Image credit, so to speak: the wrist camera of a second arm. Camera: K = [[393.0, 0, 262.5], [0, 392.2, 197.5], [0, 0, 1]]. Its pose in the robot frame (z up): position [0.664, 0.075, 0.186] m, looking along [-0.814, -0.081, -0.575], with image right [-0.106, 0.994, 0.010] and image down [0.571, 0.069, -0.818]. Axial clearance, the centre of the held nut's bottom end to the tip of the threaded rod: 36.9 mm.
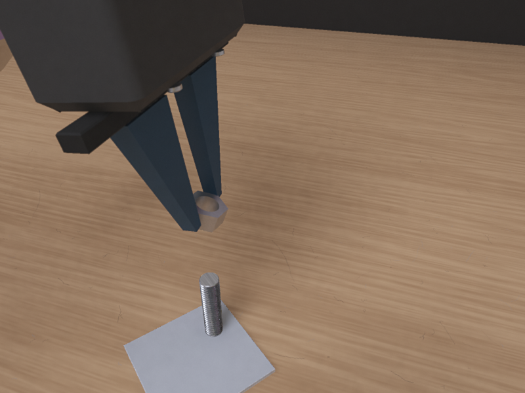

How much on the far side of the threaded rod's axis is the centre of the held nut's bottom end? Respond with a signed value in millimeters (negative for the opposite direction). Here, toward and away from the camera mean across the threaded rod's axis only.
0.9
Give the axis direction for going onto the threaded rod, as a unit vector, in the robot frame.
[0.00, 0.00, -1.00]
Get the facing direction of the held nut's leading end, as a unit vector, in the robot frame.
[0.05, -0.33, -0.94]
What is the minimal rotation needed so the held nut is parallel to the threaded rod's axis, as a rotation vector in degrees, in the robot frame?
[20, 3, 0]
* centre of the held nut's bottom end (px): (202, 218)
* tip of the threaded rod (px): (209, 279)
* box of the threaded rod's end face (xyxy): [199, 271, 218, 286]
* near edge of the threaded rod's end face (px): (209, 286)
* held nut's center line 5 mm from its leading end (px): (205, 210)
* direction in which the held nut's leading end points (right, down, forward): [-0.35, 0.78, 0.53]
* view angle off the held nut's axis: 52°
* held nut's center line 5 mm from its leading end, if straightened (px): (201, 209)
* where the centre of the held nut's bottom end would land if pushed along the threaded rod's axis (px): (208, 277)
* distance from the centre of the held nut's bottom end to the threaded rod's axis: 0.9 mm
